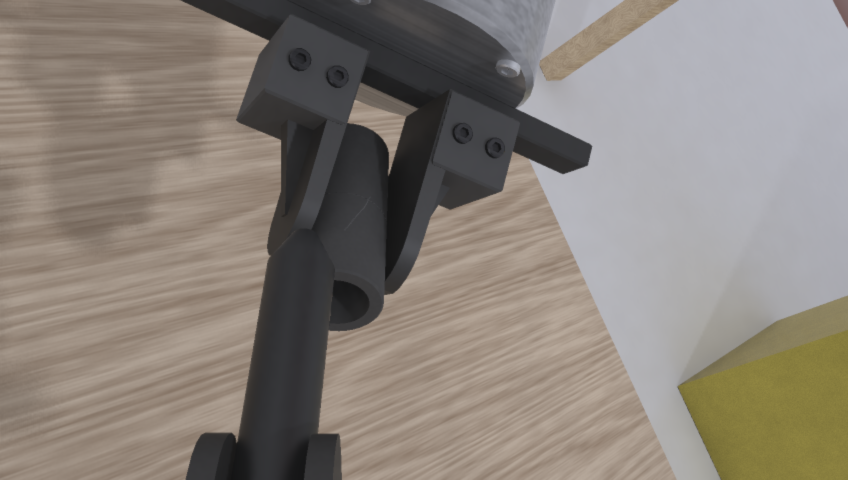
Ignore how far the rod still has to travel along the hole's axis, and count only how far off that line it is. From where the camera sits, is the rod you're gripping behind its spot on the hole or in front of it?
In front
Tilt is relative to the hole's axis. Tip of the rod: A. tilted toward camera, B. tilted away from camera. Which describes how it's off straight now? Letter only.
A
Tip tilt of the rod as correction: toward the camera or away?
As correction, the tip should be tilted 5° away from the camera.
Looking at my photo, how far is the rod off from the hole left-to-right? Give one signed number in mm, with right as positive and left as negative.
-6.6 mm
